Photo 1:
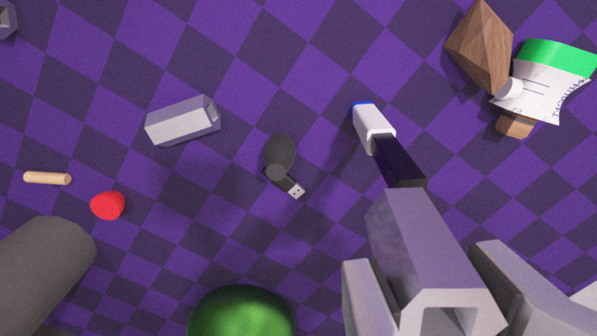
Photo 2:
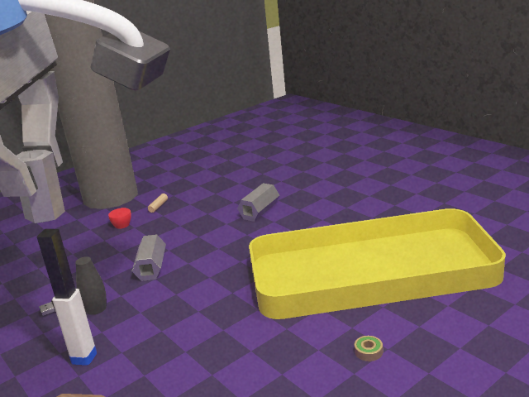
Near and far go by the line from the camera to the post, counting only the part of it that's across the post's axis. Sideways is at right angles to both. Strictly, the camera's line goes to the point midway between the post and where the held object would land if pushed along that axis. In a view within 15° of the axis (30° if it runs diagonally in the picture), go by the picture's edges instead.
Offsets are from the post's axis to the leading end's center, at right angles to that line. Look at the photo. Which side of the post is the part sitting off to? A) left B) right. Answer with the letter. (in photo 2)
B
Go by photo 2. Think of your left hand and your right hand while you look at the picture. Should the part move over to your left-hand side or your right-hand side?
It should move over to the left-hand side.
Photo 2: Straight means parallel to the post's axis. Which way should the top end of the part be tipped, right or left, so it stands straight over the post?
It should be tipped left.
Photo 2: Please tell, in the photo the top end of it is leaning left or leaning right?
right
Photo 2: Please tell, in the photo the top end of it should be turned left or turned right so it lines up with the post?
left
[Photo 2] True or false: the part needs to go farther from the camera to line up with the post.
False
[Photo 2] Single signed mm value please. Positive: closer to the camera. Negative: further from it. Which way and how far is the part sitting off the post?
-8.5
